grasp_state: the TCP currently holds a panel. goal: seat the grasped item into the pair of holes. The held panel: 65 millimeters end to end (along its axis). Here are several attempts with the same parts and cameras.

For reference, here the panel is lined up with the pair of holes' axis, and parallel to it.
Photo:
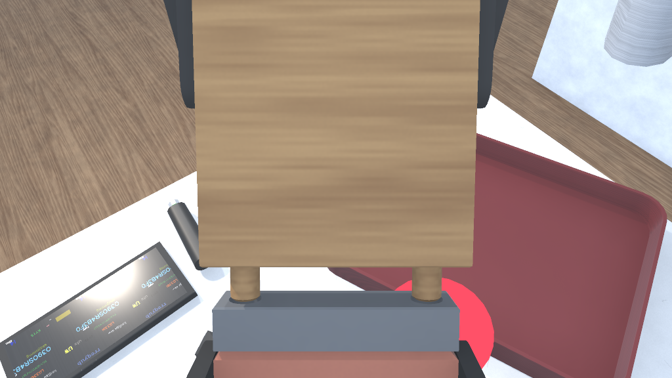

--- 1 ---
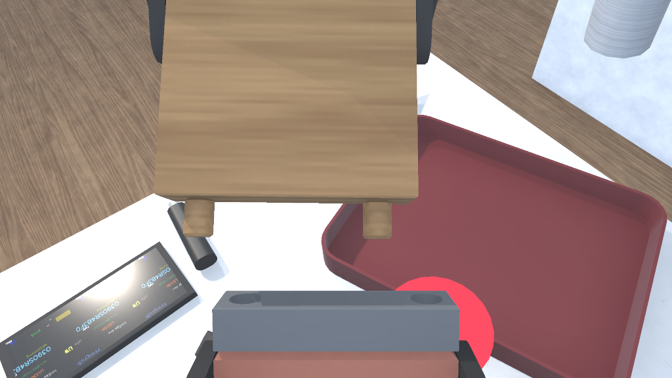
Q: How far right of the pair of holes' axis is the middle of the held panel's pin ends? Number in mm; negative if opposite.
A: -10.7

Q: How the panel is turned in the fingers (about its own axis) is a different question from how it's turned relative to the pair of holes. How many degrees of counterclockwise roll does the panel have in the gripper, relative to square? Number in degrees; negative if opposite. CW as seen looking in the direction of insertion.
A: 0

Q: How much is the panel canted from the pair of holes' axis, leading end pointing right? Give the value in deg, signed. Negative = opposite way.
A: -1

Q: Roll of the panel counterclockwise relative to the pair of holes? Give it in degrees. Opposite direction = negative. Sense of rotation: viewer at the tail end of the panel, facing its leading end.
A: 1

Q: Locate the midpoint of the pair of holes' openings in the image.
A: (335, 298)

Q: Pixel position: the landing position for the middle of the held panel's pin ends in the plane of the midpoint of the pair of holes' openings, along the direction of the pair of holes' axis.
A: (288, 295)

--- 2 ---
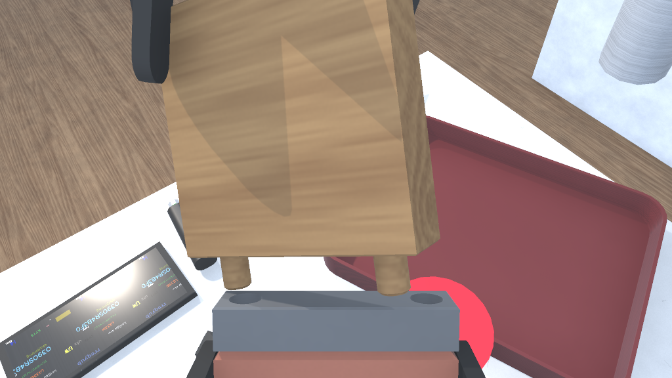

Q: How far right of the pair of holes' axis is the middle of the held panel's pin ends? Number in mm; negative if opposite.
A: -6.0

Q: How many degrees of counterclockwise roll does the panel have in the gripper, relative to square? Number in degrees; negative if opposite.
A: -30

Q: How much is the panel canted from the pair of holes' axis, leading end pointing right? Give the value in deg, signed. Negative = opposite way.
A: 7

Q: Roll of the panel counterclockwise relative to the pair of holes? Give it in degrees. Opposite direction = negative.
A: -30

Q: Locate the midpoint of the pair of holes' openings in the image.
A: (335, 298)

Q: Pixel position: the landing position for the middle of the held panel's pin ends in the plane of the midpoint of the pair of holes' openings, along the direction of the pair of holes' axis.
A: (308, 303)

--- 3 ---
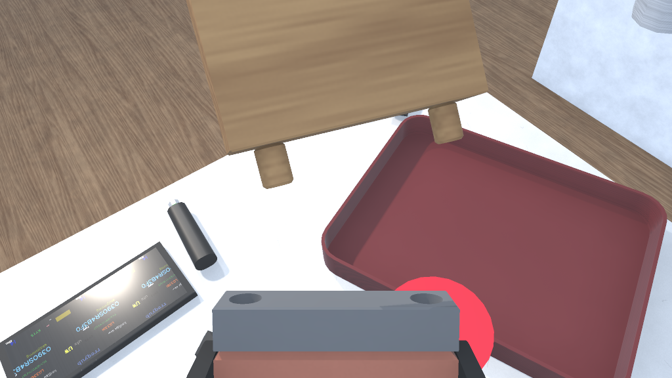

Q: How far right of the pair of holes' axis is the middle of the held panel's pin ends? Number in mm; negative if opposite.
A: 7.1

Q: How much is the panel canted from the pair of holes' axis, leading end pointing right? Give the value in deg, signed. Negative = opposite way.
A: 14

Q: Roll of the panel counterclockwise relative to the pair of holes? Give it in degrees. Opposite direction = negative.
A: 16

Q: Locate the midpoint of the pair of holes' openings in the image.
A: (335, 298)

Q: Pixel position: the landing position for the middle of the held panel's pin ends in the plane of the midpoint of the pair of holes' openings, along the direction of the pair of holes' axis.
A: (367, 298)

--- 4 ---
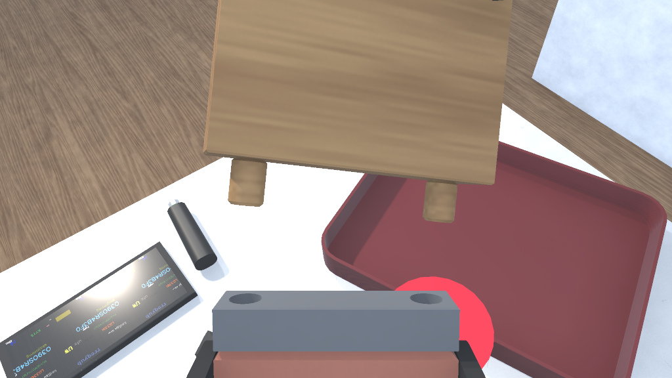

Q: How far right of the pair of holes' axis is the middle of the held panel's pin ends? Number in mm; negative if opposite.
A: 2.5

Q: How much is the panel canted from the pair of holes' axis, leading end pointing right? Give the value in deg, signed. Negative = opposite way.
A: -6

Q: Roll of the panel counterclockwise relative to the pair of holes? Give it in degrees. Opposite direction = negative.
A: 18

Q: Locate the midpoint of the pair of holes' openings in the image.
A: (335, 298)

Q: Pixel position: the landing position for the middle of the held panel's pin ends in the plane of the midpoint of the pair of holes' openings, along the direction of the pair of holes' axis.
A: (347, 315)
